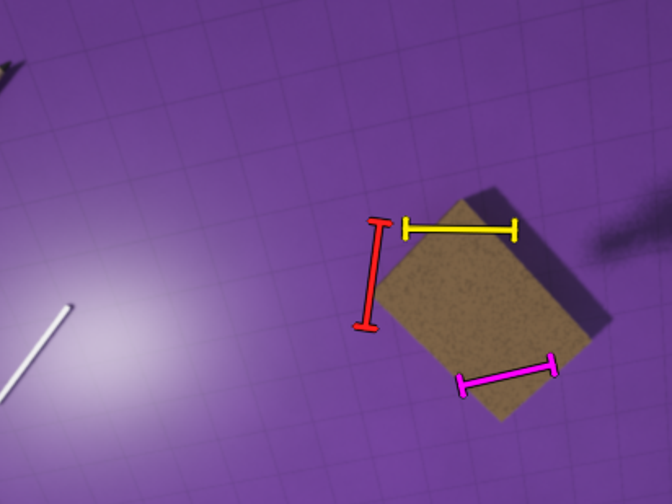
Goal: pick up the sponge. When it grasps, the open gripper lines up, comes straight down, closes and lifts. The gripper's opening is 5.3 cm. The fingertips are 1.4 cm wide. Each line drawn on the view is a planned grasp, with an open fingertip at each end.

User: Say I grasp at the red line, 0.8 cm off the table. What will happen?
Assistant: It slips out as the fingers close.
